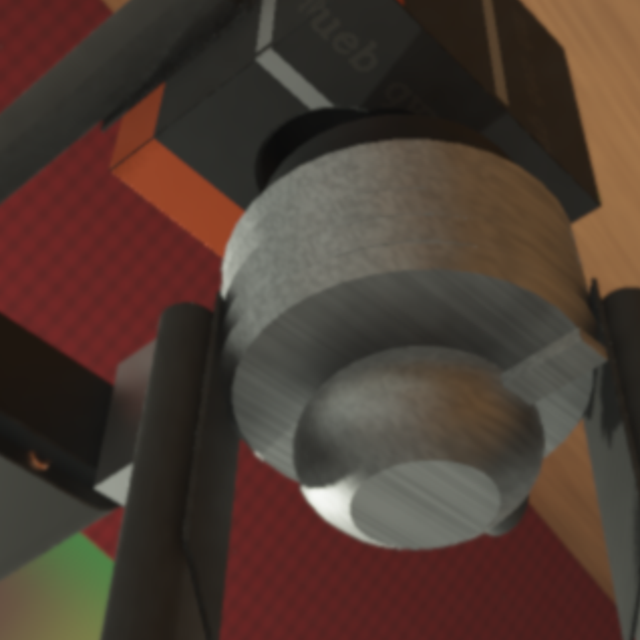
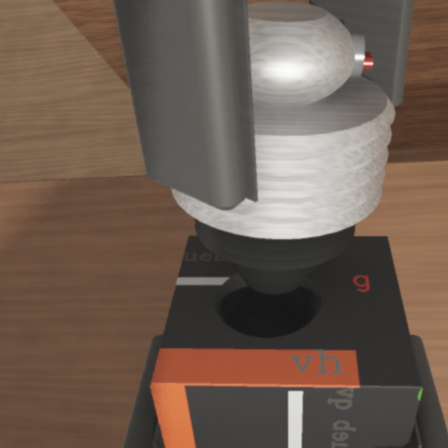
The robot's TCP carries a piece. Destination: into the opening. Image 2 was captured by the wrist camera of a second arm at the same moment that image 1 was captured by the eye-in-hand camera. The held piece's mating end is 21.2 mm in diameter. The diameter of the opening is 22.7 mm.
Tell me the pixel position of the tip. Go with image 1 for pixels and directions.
(386, 149)
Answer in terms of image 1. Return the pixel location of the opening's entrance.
(338, 173)
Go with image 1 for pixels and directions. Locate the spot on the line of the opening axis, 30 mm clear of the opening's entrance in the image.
(334, 327)
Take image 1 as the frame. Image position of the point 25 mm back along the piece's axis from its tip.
(400, 276)
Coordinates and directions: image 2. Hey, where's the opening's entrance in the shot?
(268, 299)
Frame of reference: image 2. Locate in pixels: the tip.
(273, 274)
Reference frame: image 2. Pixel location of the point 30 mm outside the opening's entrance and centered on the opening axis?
(264, 183)
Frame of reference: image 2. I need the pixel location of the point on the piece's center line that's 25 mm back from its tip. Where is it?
(276, 180)
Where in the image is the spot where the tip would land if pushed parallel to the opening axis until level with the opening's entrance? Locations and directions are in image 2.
(273, 275)
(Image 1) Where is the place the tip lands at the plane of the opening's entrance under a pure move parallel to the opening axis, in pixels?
(386, 147)
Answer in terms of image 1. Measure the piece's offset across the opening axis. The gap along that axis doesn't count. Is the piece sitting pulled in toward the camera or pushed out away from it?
Pulled in toward the camera, 4.8 mm.
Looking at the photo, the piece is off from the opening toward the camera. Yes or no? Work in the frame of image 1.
Yes
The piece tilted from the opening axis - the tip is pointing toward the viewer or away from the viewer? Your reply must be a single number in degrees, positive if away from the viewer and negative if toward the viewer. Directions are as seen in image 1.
-1
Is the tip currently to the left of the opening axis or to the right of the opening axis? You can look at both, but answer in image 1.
right
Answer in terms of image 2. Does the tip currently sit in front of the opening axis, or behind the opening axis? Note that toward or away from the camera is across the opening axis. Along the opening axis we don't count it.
behind
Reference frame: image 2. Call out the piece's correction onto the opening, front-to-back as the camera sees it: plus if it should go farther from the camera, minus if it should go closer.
-8.3 mm
